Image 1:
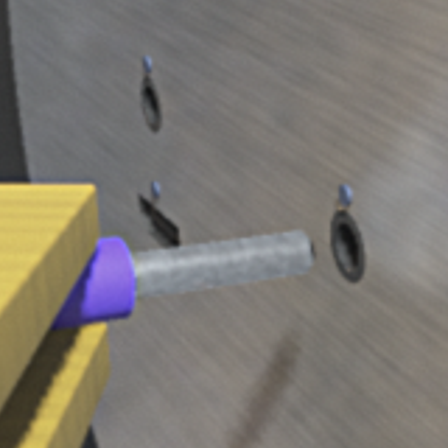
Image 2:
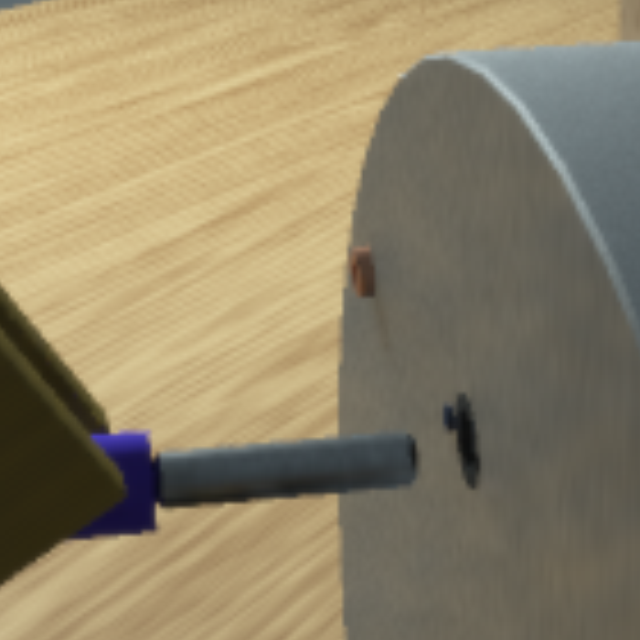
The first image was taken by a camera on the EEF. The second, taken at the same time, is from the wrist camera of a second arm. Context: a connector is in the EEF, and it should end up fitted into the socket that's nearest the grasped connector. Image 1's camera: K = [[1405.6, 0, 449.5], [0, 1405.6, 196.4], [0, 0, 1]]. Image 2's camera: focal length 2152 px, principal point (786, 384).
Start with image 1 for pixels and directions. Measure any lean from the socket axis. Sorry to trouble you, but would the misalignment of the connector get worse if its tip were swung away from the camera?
Yes
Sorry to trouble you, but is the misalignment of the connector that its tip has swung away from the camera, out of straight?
Yes
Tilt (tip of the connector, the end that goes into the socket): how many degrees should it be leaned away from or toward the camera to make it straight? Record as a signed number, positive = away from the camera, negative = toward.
-2°
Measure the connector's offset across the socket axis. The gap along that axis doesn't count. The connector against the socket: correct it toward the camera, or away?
toward the camera
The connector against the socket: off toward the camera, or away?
away
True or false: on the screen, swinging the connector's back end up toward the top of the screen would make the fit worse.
True
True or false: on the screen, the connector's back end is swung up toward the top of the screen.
True
